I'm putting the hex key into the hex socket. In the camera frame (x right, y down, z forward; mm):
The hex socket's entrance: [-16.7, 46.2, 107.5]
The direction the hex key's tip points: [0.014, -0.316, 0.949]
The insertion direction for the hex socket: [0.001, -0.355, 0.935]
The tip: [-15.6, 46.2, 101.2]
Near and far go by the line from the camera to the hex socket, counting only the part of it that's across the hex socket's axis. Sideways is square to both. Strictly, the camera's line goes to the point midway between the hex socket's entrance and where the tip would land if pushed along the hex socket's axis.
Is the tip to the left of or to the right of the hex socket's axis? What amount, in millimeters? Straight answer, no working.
1 mm right
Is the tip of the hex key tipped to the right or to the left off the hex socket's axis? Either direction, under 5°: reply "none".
none
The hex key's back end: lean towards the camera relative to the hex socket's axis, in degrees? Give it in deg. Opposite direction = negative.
2
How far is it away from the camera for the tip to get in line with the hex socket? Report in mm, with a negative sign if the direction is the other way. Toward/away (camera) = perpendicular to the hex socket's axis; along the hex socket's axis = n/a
2
